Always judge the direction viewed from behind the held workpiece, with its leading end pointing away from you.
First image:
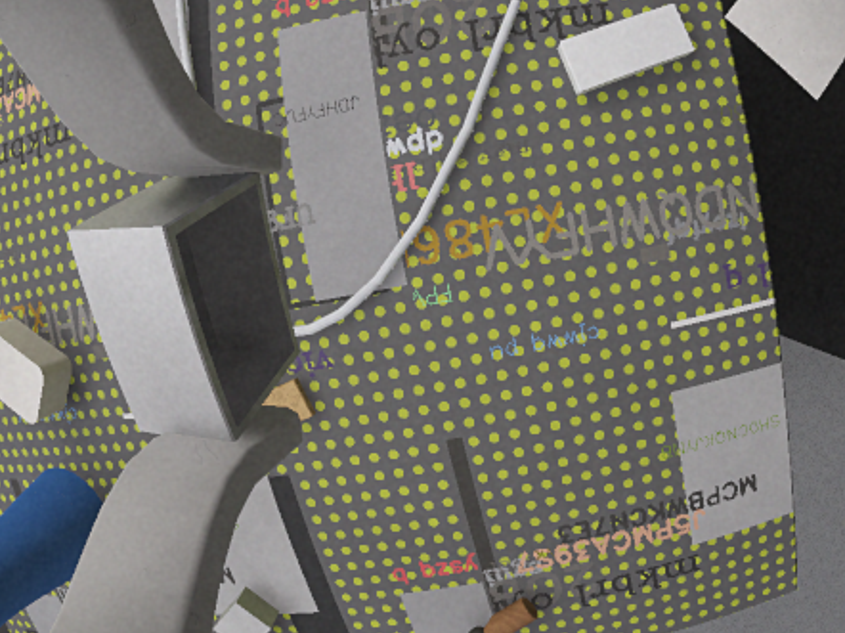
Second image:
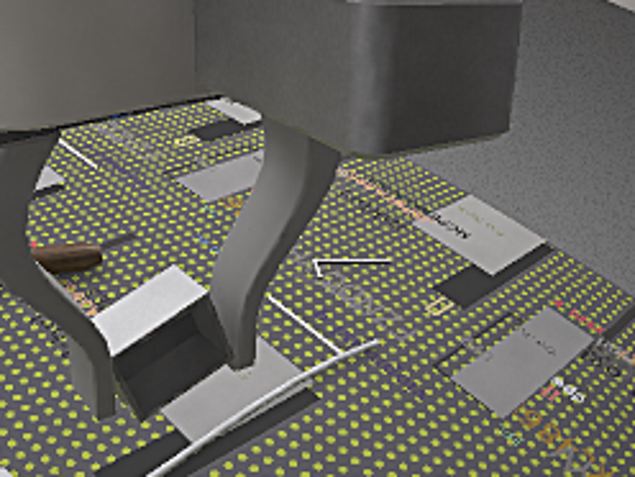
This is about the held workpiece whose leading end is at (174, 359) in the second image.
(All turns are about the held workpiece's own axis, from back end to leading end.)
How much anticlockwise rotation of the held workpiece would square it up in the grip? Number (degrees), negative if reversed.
19.4

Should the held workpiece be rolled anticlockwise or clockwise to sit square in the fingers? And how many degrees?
anticlockwise, 19.4°
